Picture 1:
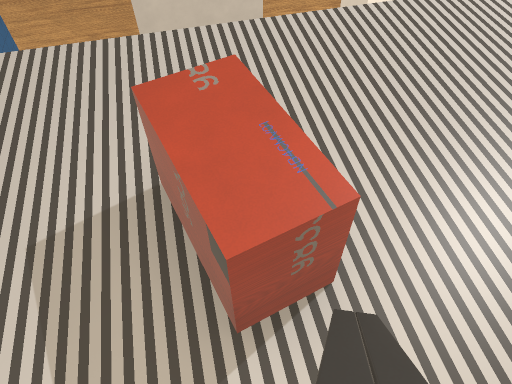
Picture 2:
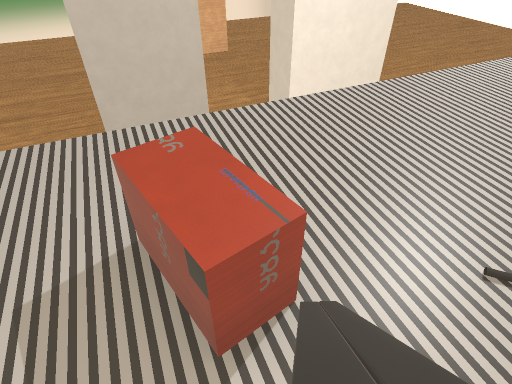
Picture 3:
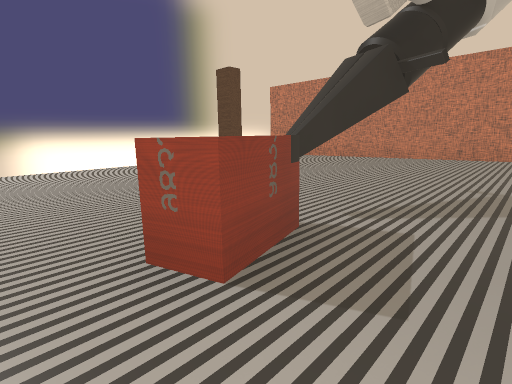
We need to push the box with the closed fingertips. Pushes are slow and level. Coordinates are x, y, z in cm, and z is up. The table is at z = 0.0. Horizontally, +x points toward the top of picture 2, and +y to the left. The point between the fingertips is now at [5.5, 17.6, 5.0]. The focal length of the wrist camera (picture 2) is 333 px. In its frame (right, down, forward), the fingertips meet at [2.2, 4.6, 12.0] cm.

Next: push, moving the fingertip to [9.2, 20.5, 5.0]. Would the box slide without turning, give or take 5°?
Yes.

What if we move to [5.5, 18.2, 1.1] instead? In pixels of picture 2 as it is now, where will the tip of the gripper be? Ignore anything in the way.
[293, 368]

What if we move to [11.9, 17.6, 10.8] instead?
[310, 93]

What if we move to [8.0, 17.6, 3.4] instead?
[305, 286]

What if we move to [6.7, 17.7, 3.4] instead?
[306, 314]
